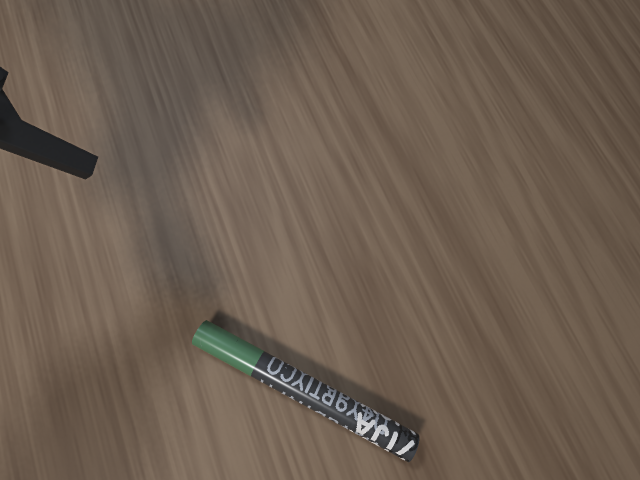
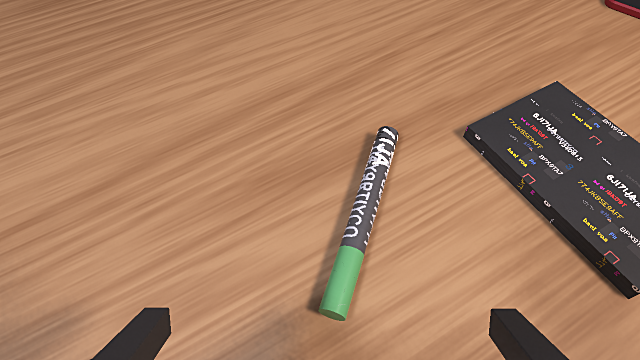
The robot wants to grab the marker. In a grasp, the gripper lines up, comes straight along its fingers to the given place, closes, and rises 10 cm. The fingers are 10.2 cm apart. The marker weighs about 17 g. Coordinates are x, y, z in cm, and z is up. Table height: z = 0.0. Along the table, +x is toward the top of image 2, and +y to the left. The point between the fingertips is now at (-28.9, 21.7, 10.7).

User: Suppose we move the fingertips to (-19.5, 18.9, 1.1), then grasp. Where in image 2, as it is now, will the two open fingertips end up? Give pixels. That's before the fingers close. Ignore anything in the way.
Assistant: (291, 212) and (449, 211)

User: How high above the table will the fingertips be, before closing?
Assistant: 1.1 cm

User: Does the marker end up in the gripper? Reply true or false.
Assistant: true
